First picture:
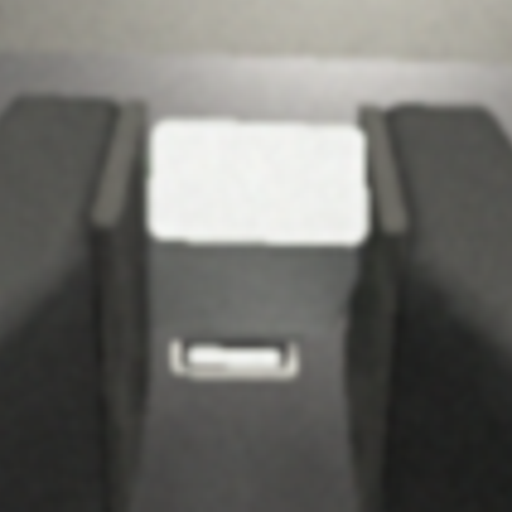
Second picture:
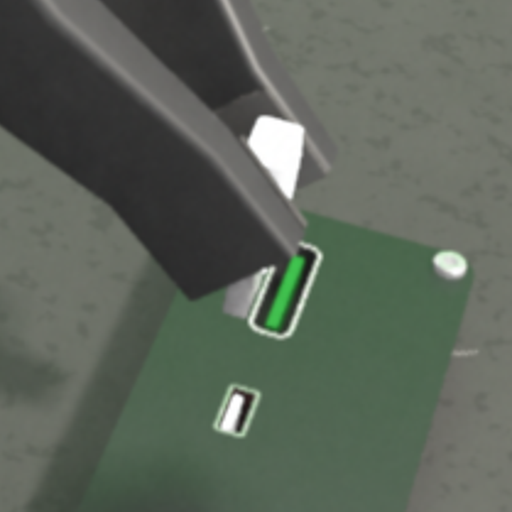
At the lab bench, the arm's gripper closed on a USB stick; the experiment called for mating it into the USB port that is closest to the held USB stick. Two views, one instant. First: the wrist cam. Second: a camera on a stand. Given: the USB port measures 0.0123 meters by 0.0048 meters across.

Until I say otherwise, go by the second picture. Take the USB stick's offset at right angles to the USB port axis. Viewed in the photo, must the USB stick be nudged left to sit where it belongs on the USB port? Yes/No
No
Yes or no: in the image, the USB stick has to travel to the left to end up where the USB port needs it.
No
